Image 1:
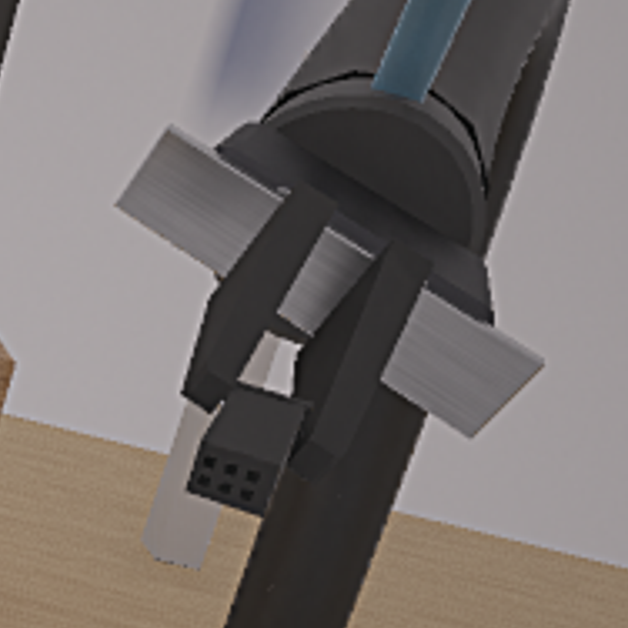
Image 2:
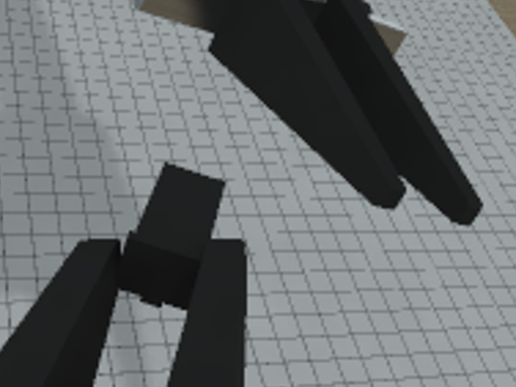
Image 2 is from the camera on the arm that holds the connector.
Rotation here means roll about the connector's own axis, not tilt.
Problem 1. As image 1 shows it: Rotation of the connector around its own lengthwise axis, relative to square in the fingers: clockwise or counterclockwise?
Counterclockwise
